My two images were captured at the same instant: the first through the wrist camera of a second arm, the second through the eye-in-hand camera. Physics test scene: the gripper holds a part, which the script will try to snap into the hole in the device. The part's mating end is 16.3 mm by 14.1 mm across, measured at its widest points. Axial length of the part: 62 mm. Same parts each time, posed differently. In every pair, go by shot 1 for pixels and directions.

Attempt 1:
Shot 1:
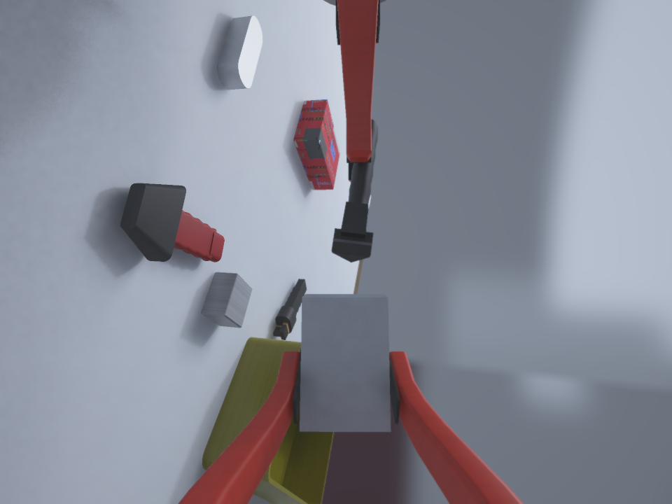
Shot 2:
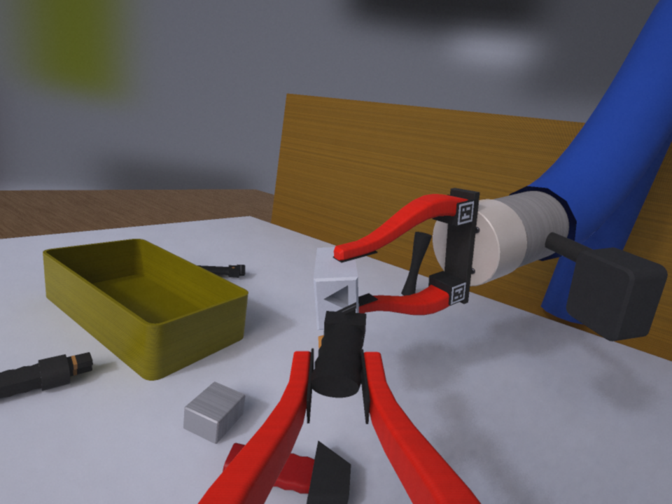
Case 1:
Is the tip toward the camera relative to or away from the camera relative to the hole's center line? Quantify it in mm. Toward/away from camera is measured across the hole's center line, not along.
Toward, 3.4 mm
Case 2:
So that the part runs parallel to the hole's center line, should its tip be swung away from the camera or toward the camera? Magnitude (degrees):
Away, 6°
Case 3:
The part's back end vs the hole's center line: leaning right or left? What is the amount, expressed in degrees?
Right, 8°
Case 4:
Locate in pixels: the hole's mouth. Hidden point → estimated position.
(354, 294)

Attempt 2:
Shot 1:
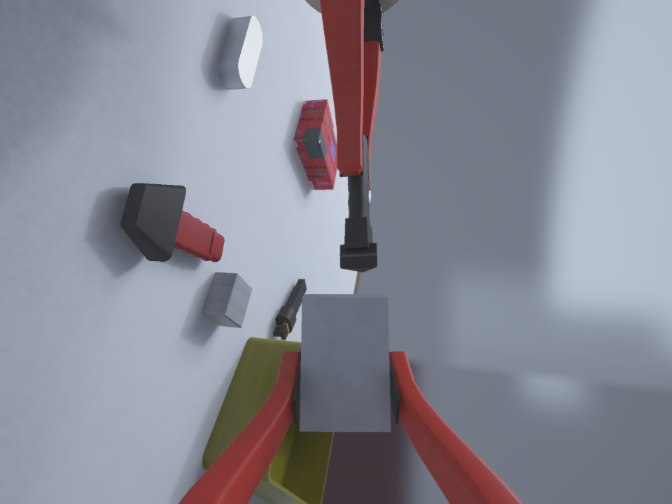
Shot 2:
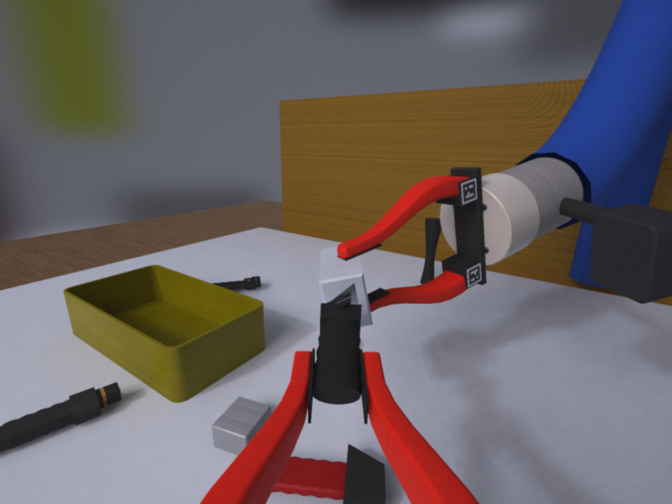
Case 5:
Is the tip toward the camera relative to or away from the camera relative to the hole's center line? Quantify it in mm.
Away, 4.0 mm
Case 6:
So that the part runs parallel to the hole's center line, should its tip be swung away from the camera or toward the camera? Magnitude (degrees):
Away, 3°
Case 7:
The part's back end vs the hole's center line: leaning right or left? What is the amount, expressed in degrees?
Left, 1°
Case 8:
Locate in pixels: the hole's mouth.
(354, 294)

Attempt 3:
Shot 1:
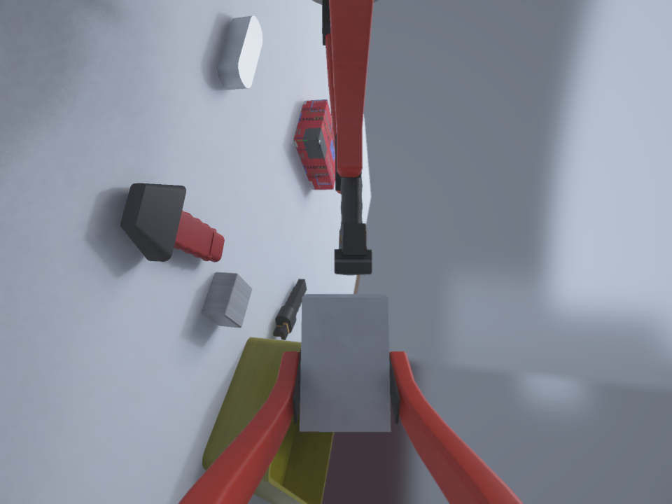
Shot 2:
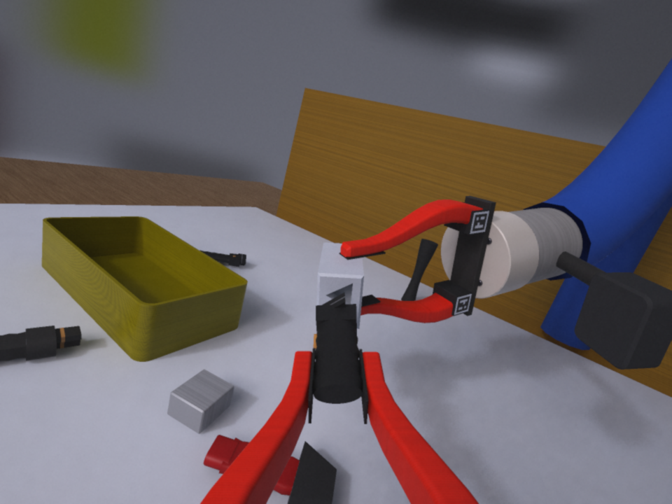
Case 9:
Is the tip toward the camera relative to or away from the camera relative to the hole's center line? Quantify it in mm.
Away, 3.4 mm
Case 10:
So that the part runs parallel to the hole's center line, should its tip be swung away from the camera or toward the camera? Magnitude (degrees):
Toward, 2°
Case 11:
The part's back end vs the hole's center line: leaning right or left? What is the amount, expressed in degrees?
0°
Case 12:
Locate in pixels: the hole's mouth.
(354, 294)

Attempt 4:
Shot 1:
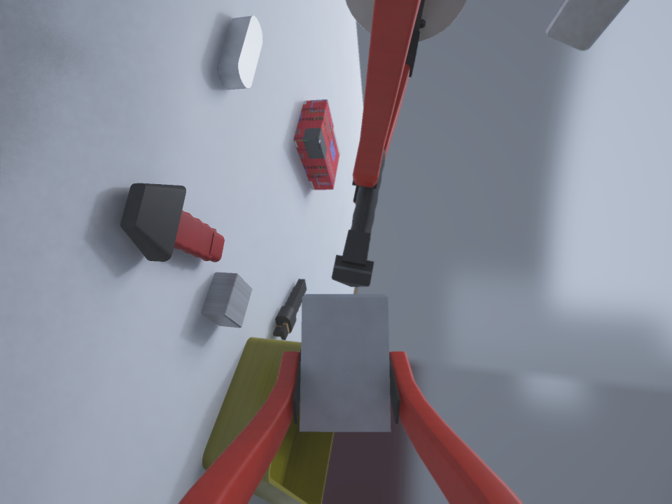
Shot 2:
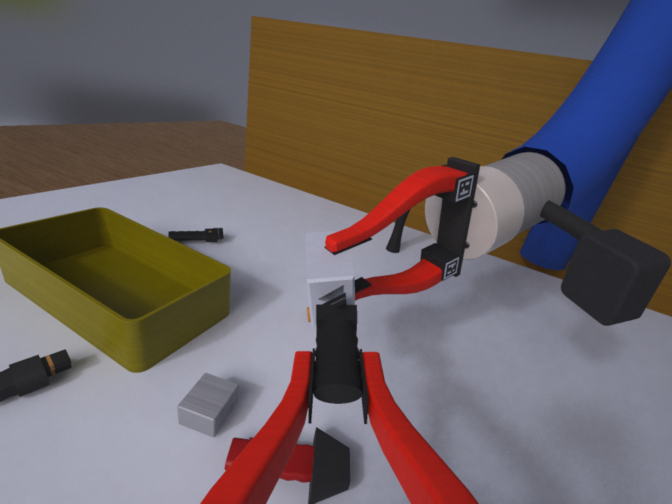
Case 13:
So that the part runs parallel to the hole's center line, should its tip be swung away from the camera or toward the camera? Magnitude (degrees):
Away, 4°
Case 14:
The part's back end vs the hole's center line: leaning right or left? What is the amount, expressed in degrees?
Right, 11°
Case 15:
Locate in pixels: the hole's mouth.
(354, 294)
